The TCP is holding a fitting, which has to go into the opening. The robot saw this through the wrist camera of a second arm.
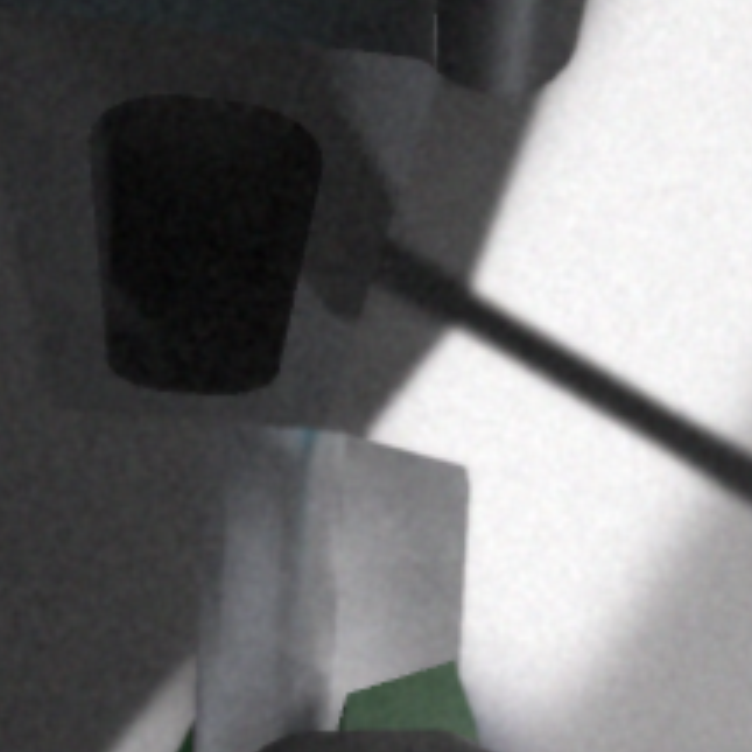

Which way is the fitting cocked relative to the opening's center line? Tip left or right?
right
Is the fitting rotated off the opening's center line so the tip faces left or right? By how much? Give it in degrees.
right, 2°
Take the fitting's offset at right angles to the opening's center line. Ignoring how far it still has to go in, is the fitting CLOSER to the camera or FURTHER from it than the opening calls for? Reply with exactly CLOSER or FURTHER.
FURTHER
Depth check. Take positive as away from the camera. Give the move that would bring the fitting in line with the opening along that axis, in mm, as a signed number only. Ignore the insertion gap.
-1.1
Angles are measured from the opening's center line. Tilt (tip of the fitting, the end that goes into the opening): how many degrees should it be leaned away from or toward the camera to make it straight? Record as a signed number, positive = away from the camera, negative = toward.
19°
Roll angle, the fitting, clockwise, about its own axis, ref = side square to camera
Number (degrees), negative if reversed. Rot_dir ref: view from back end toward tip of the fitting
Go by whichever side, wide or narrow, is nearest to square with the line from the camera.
-20
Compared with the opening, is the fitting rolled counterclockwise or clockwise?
counterclockwise
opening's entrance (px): [199, 277]
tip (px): [359, 449]
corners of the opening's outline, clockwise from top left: [83, 83], [334, 112], [272, 399], [109, 388]
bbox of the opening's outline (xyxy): [83, 83, 334, 399]
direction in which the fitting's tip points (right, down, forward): [0.06, -1.00, -0.08]
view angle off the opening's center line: 60°
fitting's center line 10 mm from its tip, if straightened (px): [362, 679]
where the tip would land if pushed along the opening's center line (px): [358, 296]
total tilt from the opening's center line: 19°
